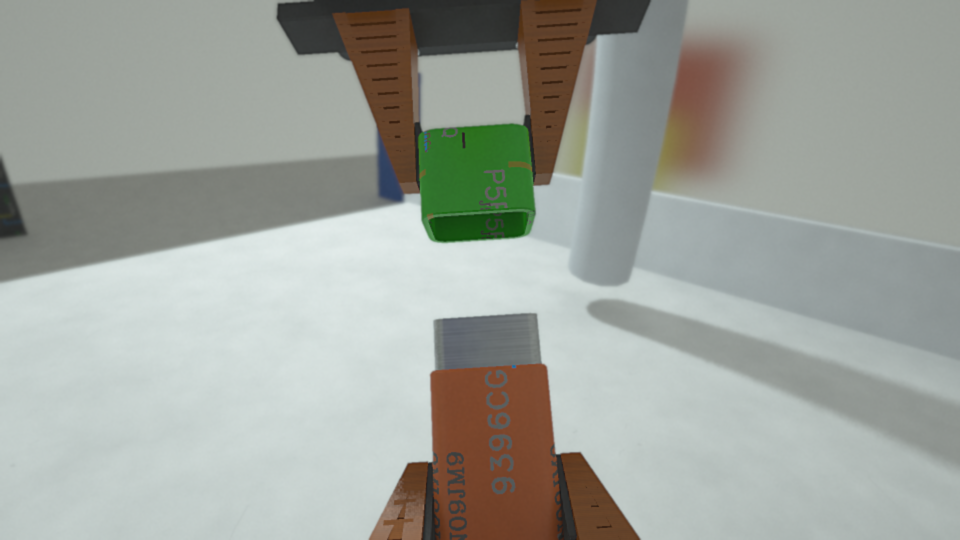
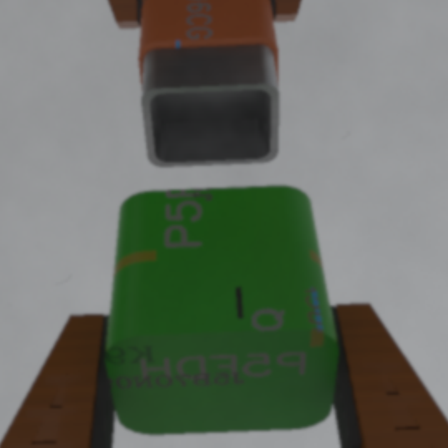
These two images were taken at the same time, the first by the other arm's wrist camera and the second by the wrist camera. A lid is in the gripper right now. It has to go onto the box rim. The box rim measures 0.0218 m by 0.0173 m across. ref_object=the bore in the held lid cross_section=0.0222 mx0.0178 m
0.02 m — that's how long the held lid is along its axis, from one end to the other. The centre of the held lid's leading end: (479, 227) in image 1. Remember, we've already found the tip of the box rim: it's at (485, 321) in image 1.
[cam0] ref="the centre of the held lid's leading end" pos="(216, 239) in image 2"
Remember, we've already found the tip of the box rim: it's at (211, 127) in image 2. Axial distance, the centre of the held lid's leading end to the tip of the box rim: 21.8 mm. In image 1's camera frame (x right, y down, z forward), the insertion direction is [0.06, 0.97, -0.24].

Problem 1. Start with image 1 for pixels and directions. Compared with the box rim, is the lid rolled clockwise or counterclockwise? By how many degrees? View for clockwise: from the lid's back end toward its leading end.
0°

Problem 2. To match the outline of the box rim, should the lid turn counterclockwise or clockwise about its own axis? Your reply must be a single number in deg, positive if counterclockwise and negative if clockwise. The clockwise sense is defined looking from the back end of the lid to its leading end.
0

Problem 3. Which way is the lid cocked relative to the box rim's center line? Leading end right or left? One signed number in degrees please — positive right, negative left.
0

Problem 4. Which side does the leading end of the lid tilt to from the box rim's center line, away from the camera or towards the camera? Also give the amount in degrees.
0°
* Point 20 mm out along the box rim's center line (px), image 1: (479, 235)
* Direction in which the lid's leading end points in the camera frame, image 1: [0.06, 0.97, -0.24]
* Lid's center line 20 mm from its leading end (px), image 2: (223, 384)
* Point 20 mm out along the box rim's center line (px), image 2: (216, 228)
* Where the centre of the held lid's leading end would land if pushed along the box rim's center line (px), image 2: (211, 127)
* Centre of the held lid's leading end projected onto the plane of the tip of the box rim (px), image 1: (485, 321)

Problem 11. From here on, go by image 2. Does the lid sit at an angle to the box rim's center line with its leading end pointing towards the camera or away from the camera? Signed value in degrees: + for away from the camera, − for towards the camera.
0

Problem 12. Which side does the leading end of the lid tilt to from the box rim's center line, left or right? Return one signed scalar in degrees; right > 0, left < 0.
0
